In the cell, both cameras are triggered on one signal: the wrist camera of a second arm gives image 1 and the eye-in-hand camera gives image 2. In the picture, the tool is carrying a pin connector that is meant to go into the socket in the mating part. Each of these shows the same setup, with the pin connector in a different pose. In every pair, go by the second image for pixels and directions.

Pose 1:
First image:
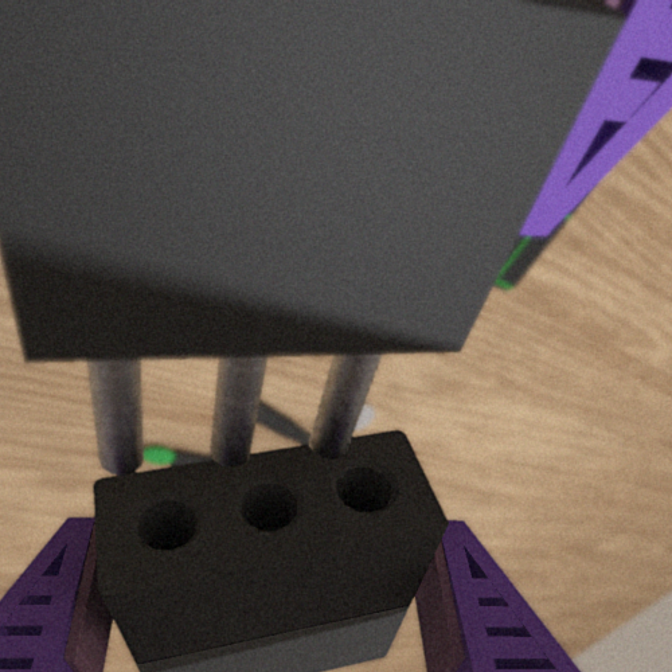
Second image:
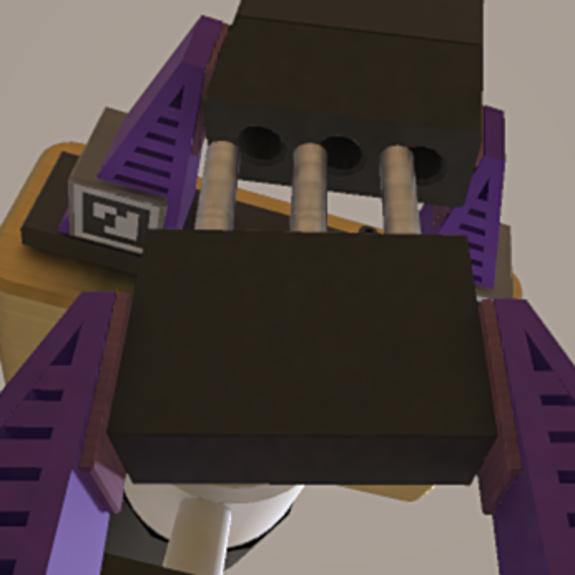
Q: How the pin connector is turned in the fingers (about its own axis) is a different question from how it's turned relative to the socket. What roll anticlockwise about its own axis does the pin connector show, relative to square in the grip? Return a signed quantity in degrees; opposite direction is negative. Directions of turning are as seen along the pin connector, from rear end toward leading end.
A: 0
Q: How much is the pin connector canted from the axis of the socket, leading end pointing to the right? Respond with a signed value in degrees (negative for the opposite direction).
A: -8
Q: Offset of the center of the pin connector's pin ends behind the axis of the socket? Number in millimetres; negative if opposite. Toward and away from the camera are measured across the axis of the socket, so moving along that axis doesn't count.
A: -4.1
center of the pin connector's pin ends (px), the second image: (310, 155)
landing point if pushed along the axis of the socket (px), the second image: (315, 130)
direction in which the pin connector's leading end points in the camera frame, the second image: [-0.01, -0.79, 0.62]
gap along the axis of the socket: 5.1 mm

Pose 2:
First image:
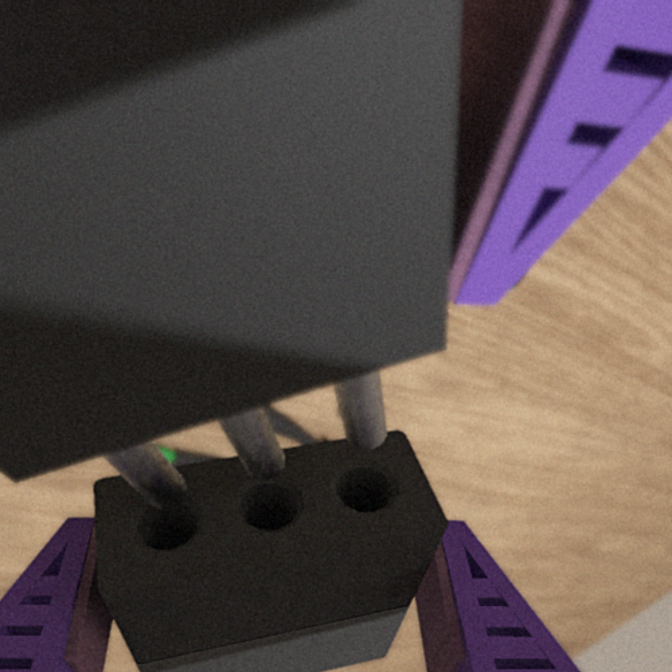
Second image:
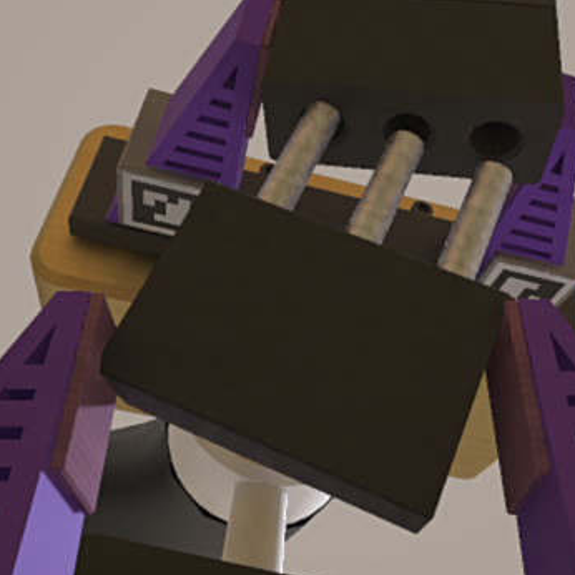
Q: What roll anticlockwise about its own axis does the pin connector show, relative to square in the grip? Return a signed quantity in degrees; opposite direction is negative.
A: 2
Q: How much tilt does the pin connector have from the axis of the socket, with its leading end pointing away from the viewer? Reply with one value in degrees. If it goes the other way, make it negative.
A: -7
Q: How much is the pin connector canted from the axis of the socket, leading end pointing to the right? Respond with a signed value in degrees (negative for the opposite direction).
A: 16
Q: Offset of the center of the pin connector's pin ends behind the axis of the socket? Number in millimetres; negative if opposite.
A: -2.8
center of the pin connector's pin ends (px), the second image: (407, 143)
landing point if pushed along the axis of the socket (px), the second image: (409, 120)
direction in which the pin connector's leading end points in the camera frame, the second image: [0.39, -0.81, 0.43]
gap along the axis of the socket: 4.2 mm
